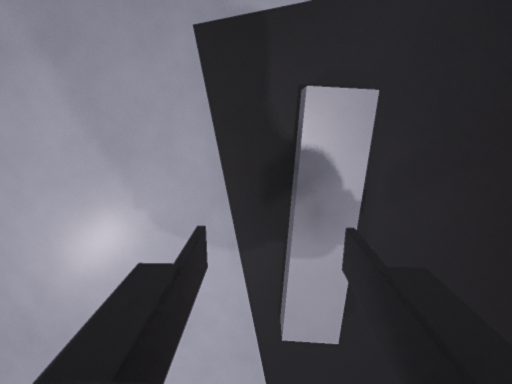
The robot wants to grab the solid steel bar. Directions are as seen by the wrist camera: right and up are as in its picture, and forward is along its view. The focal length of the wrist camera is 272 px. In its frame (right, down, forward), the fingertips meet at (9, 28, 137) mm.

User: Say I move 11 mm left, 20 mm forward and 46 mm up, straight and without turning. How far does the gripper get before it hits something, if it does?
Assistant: About 36 mm
